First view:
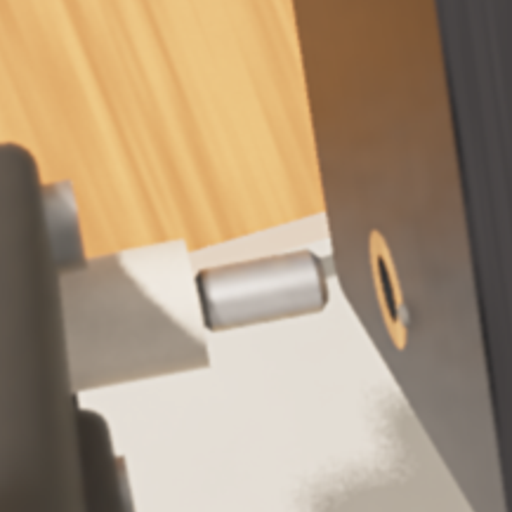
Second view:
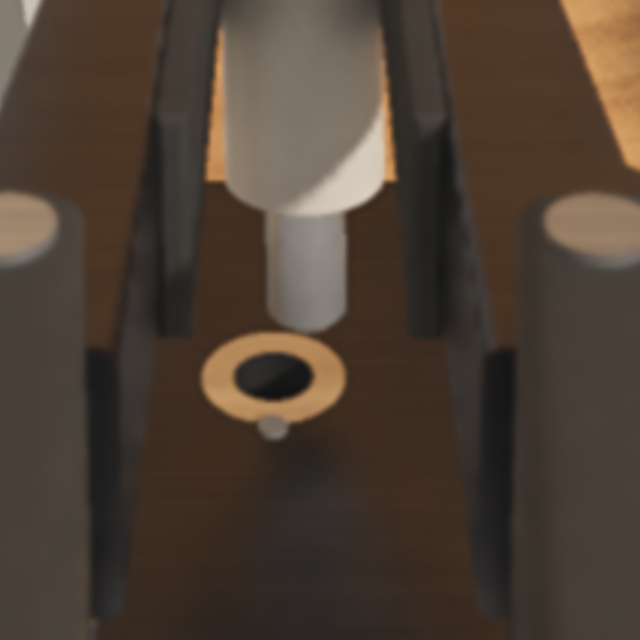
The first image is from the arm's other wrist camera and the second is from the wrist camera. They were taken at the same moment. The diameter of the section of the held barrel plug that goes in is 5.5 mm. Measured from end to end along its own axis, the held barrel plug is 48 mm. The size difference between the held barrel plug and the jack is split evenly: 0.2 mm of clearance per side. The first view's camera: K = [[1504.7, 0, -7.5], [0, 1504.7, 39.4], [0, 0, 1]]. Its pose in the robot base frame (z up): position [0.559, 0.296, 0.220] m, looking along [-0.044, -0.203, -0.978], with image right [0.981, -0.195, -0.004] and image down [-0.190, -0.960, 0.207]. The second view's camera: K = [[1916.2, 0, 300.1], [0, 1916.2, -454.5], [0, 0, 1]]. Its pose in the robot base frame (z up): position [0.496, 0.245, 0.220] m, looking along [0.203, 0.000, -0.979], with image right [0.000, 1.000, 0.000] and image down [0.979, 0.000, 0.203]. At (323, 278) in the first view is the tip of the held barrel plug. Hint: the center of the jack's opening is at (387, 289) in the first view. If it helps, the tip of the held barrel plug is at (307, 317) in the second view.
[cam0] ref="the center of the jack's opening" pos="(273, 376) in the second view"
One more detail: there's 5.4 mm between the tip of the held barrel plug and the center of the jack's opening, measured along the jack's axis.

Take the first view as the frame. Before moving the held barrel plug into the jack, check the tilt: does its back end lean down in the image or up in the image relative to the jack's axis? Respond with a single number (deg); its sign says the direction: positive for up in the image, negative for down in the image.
-0.3
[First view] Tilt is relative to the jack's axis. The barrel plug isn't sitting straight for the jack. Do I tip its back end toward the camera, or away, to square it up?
Toward
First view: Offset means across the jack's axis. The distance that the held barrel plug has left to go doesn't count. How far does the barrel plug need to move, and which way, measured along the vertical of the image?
2 mm toward the bottom
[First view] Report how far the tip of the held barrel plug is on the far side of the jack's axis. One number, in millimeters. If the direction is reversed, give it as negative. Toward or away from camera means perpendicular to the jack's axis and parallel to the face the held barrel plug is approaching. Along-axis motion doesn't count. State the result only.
-2
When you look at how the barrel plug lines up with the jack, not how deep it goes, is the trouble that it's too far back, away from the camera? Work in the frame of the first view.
No
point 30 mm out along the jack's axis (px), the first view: (45, 352)
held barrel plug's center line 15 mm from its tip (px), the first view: (150, 311)
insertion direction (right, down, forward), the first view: [0.98, -0.19, -0.04]
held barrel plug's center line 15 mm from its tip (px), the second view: (303, 120)
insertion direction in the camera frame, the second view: [0.00, 0.98, 0.20]
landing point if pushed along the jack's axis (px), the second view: (306, 384)
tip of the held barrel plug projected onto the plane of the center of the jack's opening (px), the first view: (386, 267)
